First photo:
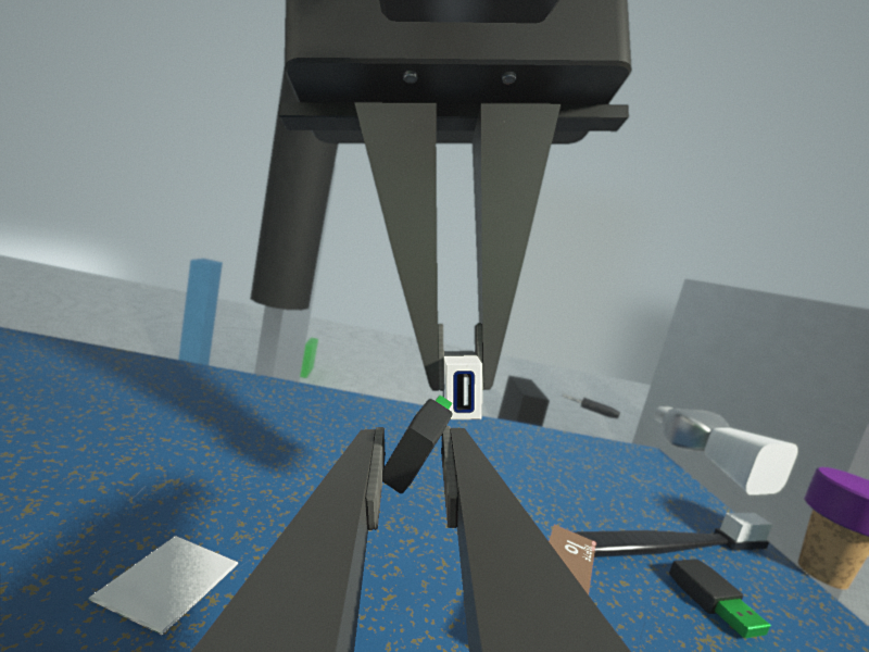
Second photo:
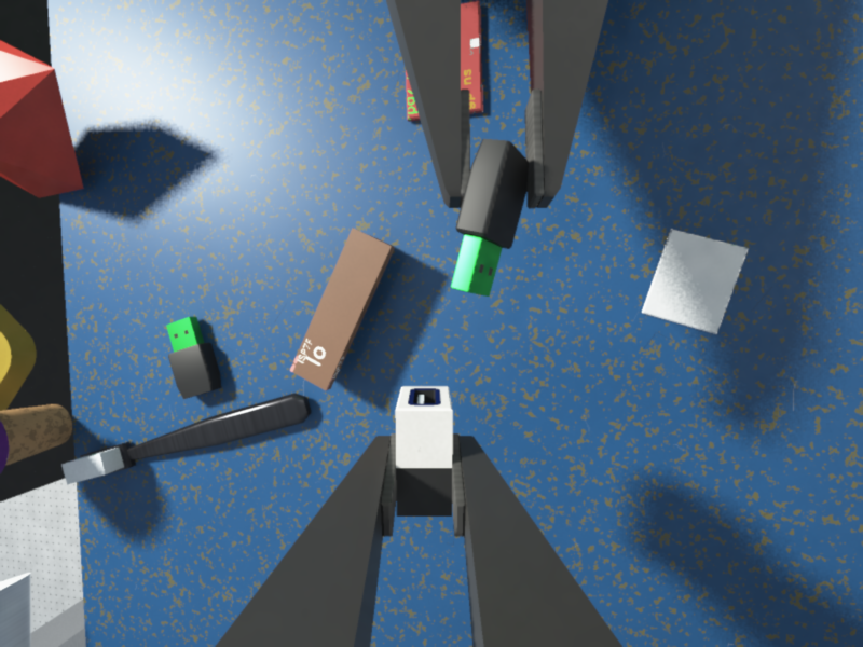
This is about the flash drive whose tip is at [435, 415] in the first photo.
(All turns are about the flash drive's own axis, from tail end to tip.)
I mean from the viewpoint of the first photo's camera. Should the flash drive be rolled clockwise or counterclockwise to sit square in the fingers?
counterclockwise
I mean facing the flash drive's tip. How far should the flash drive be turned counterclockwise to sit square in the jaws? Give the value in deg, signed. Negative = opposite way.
-30
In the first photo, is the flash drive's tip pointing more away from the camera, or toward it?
away
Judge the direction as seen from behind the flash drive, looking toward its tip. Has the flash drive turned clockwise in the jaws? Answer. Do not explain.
yes
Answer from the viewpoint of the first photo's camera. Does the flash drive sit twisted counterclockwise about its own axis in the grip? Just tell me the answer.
no
